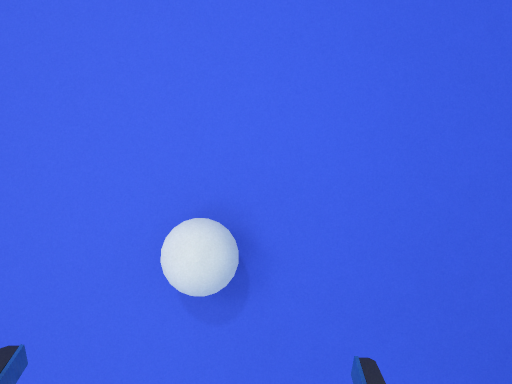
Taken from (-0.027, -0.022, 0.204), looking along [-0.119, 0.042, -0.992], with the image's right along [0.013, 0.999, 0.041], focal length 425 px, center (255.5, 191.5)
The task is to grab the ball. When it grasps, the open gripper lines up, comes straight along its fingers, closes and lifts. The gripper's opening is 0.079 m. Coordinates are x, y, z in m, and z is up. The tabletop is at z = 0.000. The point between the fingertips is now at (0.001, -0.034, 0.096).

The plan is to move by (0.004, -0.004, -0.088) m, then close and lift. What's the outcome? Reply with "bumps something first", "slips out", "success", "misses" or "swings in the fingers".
misses

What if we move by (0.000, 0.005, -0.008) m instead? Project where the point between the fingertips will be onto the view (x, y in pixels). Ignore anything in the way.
(213, 350)
